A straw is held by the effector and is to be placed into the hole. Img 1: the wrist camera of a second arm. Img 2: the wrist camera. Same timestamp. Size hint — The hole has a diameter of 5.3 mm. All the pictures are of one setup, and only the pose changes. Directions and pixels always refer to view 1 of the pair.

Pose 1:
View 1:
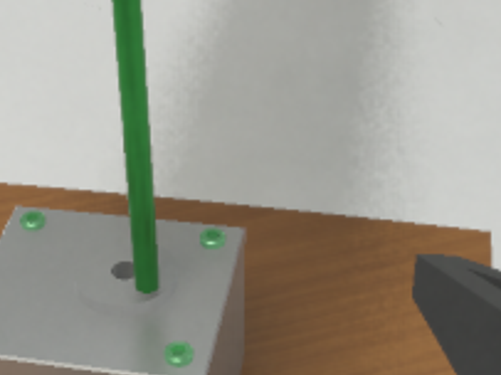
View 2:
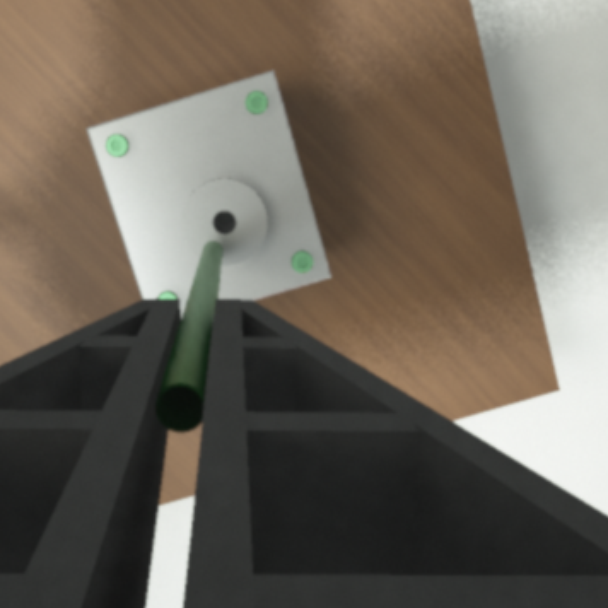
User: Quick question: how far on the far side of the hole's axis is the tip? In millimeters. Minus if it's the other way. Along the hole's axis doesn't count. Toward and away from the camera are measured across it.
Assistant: -5.5
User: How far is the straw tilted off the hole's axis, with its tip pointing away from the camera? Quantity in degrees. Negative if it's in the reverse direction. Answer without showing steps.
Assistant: 0

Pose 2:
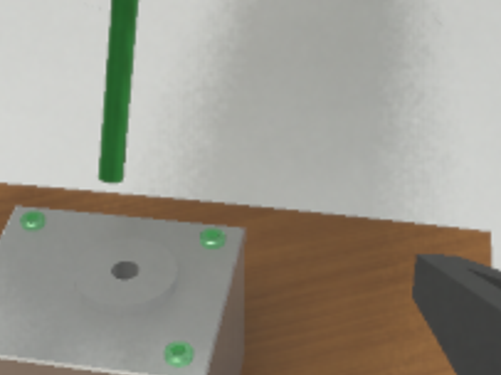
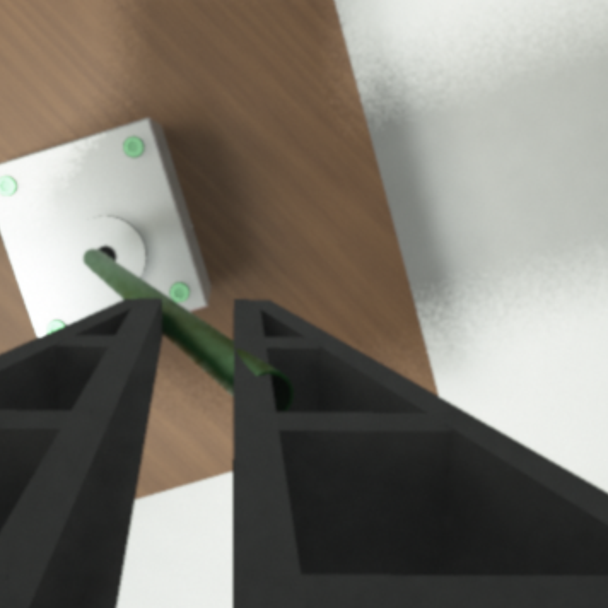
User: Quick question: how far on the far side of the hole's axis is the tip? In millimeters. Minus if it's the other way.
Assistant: 0.9
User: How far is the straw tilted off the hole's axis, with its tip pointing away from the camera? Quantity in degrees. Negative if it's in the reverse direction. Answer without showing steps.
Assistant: -13
